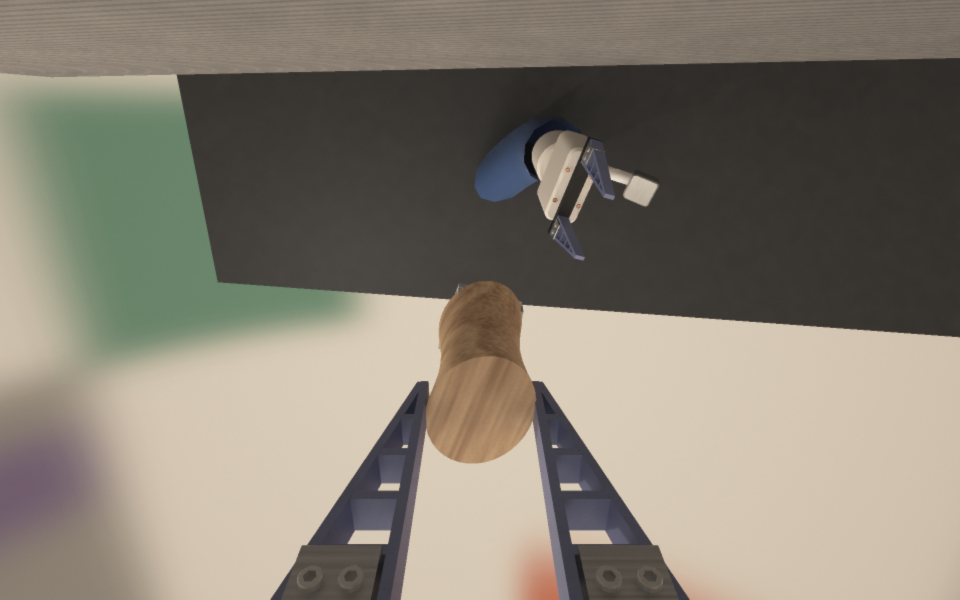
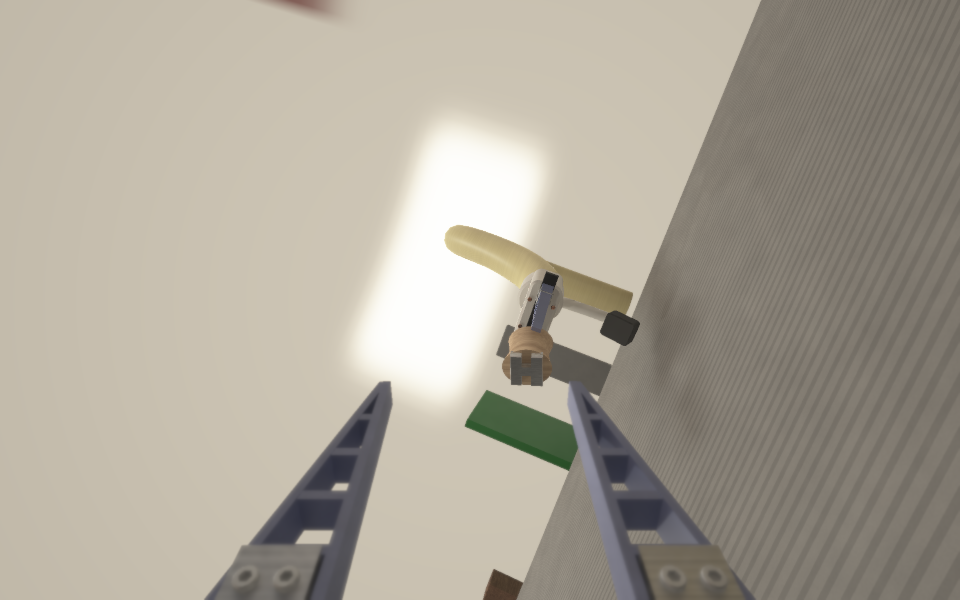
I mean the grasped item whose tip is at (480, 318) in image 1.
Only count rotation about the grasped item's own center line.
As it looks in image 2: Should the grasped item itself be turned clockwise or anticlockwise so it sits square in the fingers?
Clockwise
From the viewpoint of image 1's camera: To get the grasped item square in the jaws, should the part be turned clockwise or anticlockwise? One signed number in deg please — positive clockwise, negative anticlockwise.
-19.0
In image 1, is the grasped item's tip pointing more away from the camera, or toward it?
Away
